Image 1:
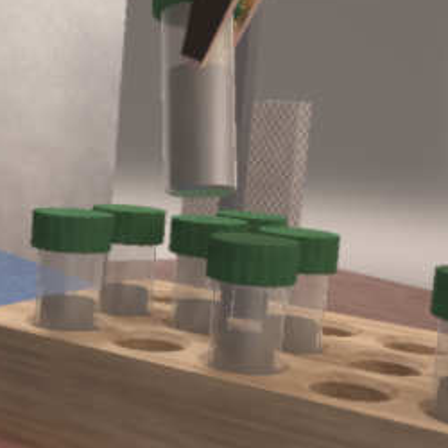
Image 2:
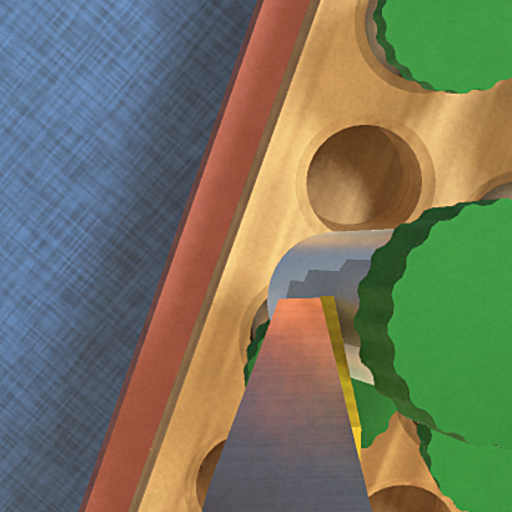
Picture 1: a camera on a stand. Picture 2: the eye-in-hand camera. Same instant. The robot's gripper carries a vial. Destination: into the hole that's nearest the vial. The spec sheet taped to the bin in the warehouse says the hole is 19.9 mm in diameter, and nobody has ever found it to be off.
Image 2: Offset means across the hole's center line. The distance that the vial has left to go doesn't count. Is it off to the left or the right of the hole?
left

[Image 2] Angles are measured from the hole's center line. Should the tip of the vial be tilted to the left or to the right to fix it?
The tip should be tilted to the right.

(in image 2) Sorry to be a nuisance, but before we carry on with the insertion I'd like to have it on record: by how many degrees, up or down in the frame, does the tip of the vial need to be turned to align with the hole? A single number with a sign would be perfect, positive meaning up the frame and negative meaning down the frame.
+7.8°

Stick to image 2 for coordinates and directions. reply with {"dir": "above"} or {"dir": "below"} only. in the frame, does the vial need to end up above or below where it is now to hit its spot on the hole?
{"dir": "above"}
